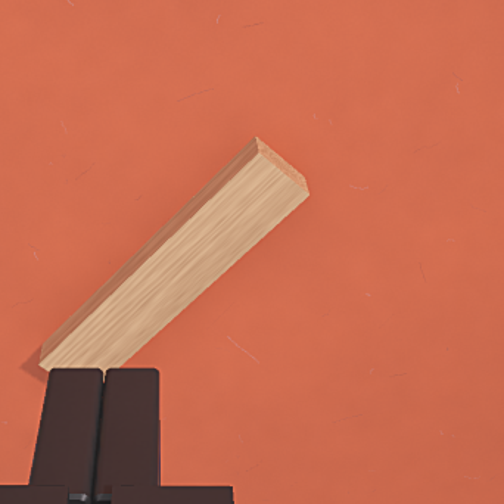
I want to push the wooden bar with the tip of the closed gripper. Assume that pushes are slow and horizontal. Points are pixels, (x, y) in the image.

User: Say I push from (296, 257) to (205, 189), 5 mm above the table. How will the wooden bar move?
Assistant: It slides, and turns counterclockwise by about 30° (seen from above).

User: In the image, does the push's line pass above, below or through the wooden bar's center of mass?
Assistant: Above it

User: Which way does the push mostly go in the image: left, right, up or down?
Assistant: left
